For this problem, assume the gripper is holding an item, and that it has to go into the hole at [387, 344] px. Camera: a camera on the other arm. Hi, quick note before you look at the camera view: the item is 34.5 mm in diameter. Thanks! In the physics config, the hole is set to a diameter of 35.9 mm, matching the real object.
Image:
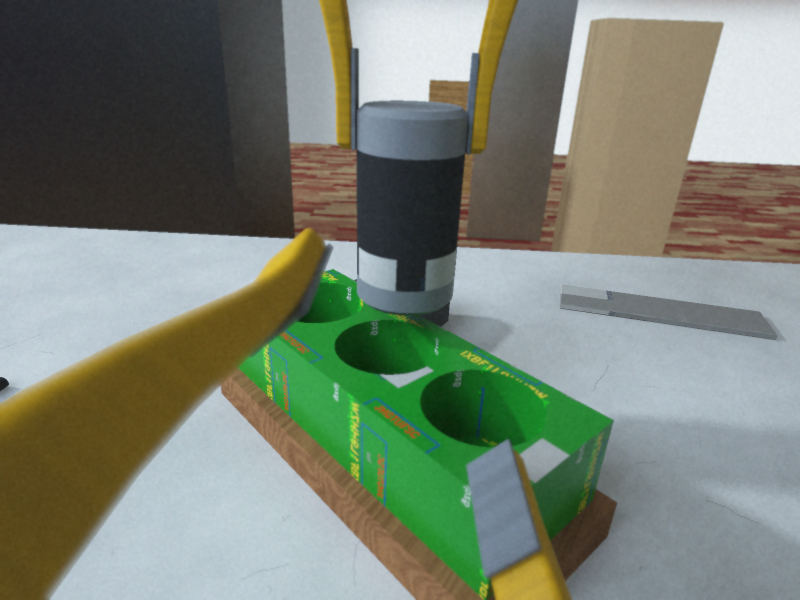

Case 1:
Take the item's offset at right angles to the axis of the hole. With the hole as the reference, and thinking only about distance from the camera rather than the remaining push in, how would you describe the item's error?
Further from the camera than the target
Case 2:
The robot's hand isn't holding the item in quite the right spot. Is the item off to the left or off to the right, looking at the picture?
It's off to the right.
